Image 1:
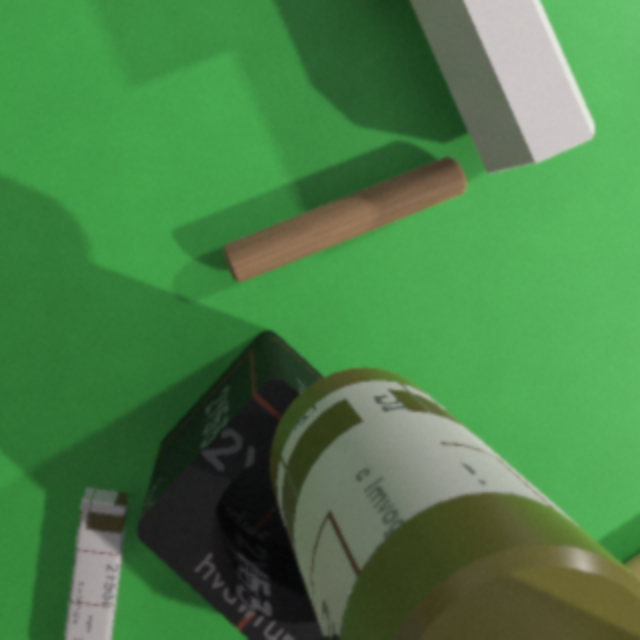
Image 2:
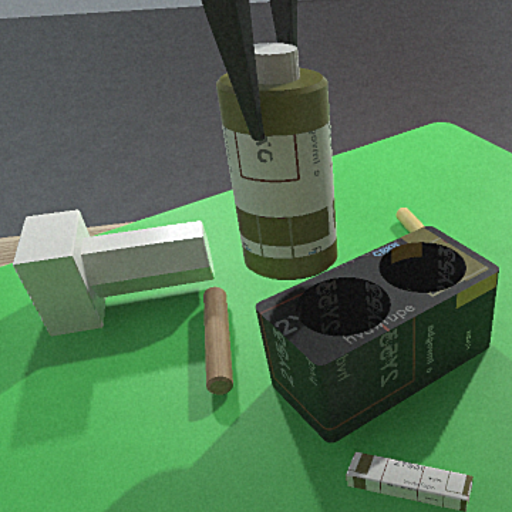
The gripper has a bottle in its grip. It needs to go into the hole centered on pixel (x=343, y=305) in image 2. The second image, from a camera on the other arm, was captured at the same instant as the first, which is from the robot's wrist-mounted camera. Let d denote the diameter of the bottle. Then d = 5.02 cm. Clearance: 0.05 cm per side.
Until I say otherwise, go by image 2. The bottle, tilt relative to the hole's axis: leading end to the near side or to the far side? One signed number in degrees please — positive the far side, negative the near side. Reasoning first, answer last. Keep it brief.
If it were straight, the bottle would be seen about 56° from end-on
It's seen about 63° from end-on
Its tail end leans 63 - 56 = 7° to the far side, so its leading end points to the near side
Final answer: -7
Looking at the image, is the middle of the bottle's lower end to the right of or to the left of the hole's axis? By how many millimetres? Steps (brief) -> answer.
Leading end at (291, 259), hole at (343, 305)
Gap along the axis ≈ 16.1 mm
Pushed straight in, it lands at (295, 283)
Its miss has a component of 45.0 px left
Scale that way ≈ 1.83 px/mm
Offset = 45.0 / 1.83 = 24.6 mm
Final answer: Left, 24.6 mm
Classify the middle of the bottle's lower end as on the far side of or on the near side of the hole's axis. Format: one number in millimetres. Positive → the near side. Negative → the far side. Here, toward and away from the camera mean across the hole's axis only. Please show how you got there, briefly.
Image 2: leading end at (291, 259), hole at (343, 305)
Image 1: leading end at (359, 456), hole at (296, 537)
Let g be the gap along the axis, d the offset away from image 2's camera, and s the offset to the right in image 2
s ≈ -24.7 mm
In image 2 it looks 27.0 mm out along the axis: 0.79 g + 0.62 d + 0.03 s = 27.0
In image 1 it looks 20.2 mm across the axis (right is positive): 0.99 d + 0.16 s = 20.2
Solving: g = 16.0 mm, d = 24.4 mm
Final answer: -24.4
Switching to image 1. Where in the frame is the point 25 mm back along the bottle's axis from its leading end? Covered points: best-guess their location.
(389, 500)
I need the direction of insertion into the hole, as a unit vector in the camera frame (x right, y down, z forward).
[0.00, 0.00, 1.00]
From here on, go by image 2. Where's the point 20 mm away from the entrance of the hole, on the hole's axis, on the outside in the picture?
(340, 274)
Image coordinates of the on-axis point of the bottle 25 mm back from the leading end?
(287, 216)
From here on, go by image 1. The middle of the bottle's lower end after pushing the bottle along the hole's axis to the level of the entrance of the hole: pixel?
(349, 433)
